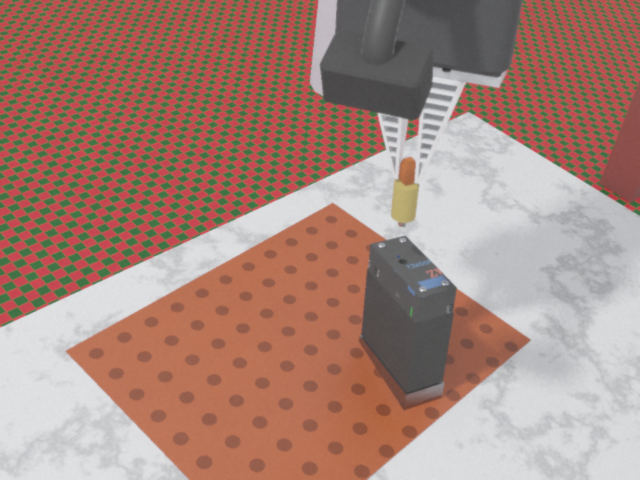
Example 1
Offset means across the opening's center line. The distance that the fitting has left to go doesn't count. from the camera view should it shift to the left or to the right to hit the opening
to the right

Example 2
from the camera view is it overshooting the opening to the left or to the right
to the left

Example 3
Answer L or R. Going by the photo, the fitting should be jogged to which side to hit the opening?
R

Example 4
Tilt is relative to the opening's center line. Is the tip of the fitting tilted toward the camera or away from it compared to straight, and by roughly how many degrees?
Away from the camera, 3°

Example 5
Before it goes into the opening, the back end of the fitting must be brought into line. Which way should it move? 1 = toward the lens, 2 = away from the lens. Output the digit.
2

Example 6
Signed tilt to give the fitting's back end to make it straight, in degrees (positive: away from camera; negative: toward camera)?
+3°
